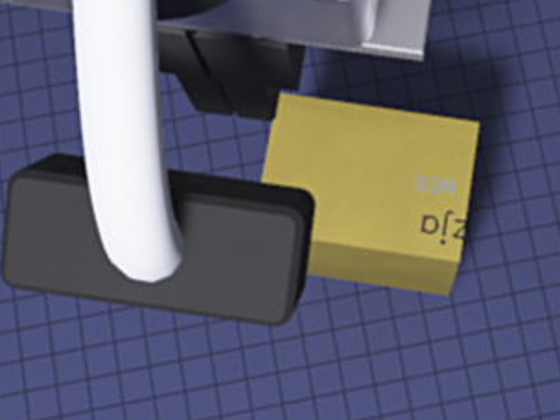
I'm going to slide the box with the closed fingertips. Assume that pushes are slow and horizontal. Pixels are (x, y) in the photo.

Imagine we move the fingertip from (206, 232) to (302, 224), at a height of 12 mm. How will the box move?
It slides along with almost no turn.
